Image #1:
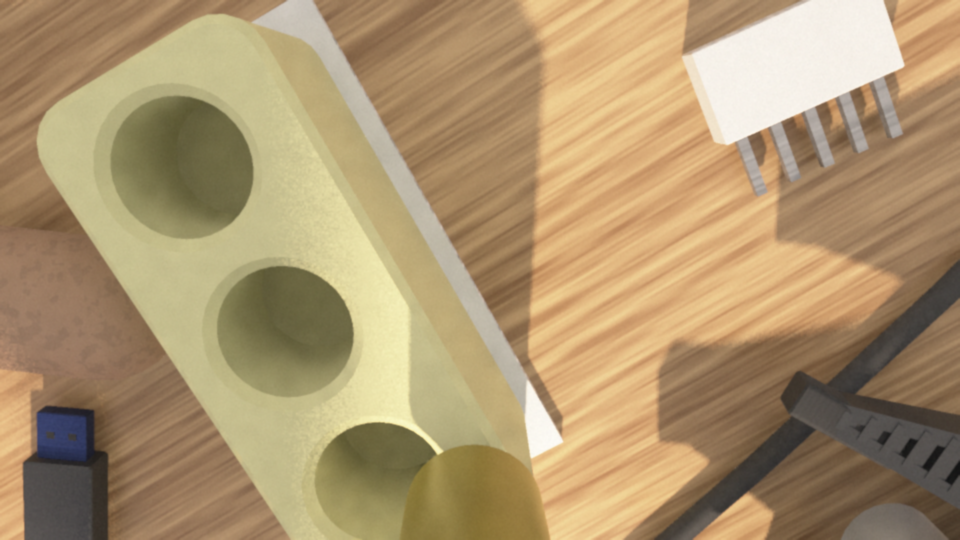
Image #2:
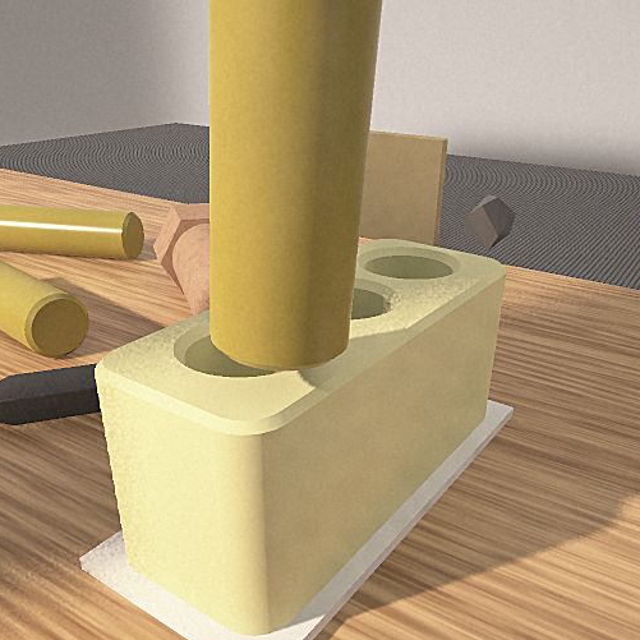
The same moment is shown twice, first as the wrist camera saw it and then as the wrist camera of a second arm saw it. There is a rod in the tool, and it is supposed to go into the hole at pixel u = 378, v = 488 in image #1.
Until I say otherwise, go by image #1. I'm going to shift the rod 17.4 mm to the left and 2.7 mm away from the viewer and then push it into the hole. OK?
Not yet. Swing the rod's rear end 4° away from the viewer, pivoting on its tip. Then make that move, and slide it straight in.
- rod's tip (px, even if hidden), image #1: [474, 506]
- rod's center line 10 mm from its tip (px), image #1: [474, 532]
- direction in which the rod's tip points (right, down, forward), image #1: [-0.01, -0.15, 0.99]
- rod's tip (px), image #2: [279, 344]
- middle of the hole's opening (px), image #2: [245, 344]
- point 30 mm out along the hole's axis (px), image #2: [237, 192]
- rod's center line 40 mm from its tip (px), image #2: [291, 97]
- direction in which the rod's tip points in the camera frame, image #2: [-0.08, 0.88, 0.46]
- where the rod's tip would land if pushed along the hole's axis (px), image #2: [280, 381]
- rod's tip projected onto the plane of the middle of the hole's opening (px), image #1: [474, 486]
